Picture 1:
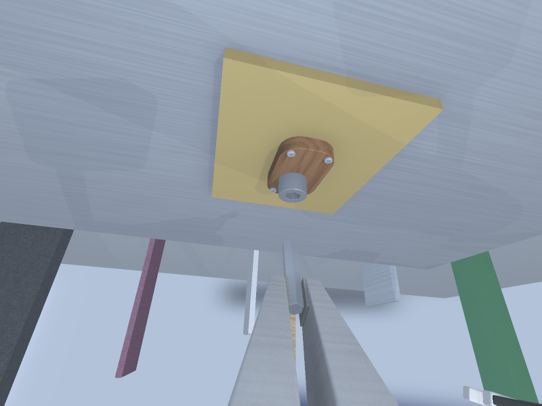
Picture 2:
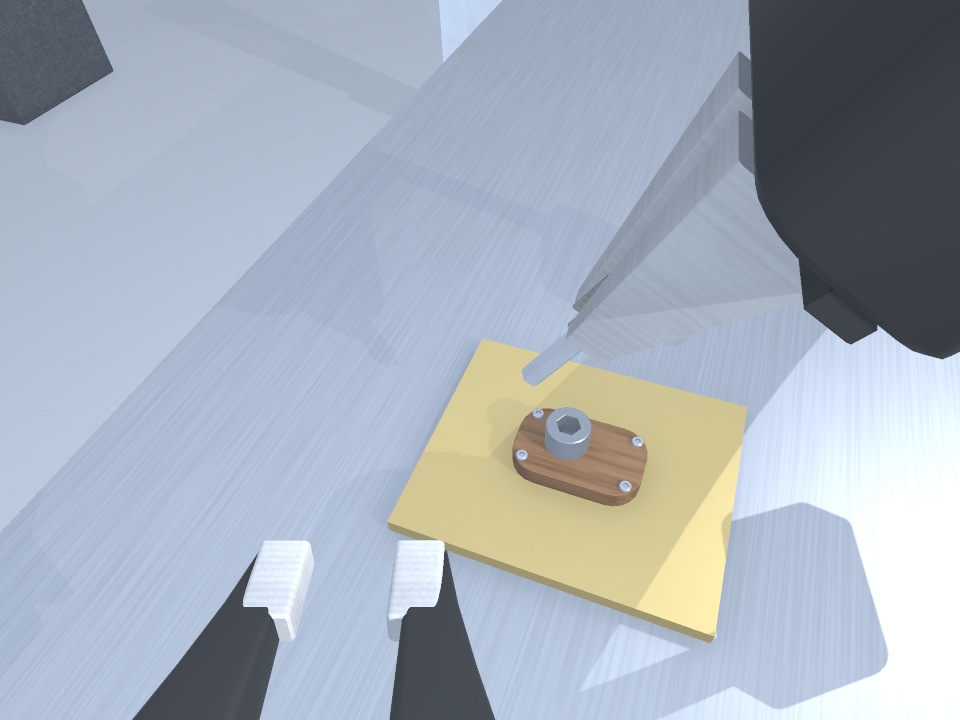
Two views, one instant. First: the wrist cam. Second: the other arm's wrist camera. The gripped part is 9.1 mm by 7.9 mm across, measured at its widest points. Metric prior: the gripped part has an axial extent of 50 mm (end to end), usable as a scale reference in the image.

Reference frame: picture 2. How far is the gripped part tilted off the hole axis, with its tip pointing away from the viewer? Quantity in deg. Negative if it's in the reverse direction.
+2.5

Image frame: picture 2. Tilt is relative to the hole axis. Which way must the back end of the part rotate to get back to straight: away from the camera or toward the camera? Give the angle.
Away from the camera, 2.5°

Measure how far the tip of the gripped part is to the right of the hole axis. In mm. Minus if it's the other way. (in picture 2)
-16

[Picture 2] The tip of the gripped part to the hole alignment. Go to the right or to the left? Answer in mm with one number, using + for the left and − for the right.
-16

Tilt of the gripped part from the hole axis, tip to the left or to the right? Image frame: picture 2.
Left

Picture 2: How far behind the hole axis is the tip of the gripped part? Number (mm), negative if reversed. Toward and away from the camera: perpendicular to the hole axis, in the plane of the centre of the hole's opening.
+1

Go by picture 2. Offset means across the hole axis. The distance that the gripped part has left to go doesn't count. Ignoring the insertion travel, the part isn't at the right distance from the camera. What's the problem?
It's too far from the camera.

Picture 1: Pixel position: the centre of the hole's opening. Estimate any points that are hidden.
(292, 196)

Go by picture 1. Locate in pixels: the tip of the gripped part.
(288, 244)

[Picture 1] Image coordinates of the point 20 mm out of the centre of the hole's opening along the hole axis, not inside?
(292, 225)

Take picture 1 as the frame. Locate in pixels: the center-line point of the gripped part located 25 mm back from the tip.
(291, 272)

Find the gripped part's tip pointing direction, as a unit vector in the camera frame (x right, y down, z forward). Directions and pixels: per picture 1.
[0.00, -0.49, 0.87]

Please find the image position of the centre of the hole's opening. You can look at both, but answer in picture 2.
(568, 424)

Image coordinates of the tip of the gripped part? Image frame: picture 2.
(530, 376)

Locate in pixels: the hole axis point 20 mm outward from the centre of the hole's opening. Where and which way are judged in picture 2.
(572, 393)

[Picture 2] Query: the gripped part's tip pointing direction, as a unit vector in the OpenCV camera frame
[-0.52, 0.48, 0.71]

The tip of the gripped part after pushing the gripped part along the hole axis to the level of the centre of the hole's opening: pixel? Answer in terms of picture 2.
(528, 418)

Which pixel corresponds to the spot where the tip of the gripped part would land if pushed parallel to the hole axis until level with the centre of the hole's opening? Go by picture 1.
(289, 207)

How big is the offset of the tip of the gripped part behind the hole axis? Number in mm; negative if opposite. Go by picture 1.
+16

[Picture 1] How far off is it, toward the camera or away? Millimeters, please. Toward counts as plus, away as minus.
-16 mm
